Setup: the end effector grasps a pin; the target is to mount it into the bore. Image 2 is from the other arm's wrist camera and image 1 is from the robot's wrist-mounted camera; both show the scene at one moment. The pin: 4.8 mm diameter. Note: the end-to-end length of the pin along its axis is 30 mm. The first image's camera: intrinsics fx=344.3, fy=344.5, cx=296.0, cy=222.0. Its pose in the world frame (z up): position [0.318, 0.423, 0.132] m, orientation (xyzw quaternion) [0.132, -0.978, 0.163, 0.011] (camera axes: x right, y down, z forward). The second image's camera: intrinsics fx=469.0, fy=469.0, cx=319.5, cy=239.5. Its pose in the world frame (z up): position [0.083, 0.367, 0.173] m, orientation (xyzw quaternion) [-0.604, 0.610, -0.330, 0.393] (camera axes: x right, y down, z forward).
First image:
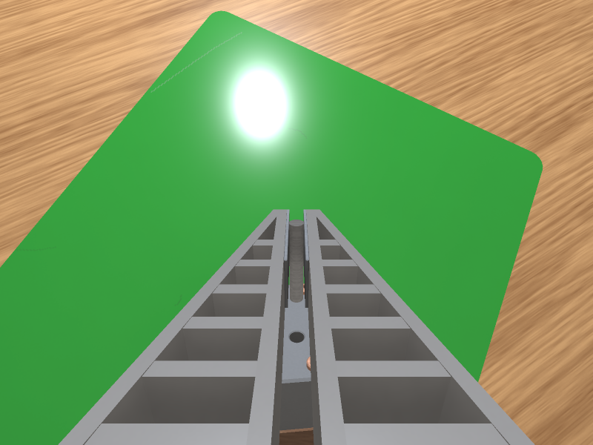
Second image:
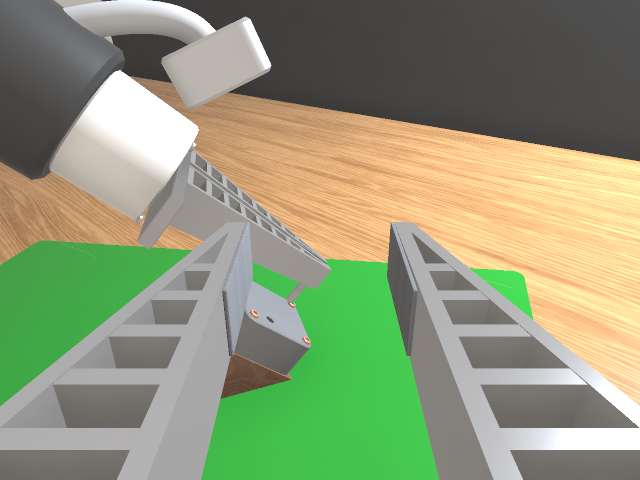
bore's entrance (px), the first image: [296, 336]
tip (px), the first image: [296, 298]
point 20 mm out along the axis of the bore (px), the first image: [296, 292]
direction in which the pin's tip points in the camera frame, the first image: [0.00, 0.90, 0.44]
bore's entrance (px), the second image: [270, 319]
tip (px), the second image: [288, 300]
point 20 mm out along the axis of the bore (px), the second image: [290, 295]
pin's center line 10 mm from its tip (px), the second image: [299, 288]
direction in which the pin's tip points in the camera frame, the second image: [-0.63, 0.76, 0.18]
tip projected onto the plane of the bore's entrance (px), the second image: [272, 320]
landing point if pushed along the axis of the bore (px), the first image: [296, 333]
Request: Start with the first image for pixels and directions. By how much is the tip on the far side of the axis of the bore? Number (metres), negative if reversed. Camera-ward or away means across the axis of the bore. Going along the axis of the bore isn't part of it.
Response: 0.0016
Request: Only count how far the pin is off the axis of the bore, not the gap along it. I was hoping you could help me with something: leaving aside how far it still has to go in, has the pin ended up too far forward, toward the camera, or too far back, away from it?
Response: back
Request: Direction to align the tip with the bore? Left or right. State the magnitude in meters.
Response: 0.0001 m right
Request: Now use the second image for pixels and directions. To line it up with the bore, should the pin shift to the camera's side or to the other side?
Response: the camera's side
